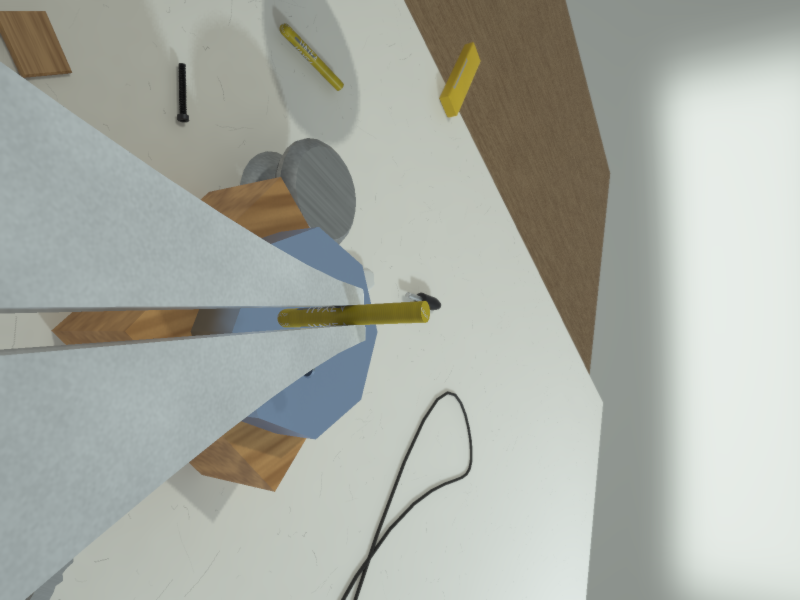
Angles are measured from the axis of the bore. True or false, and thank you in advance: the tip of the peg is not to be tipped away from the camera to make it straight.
False

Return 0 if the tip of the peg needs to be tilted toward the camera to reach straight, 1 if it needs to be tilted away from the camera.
1

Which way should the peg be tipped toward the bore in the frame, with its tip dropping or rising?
rising

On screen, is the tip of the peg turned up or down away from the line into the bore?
down

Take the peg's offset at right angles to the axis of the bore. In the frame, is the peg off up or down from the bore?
up

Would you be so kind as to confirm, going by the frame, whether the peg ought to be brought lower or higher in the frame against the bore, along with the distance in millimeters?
Lower, 16.2 mm

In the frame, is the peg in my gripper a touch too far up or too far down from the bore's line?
up

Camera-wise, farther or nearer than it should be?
Nearer
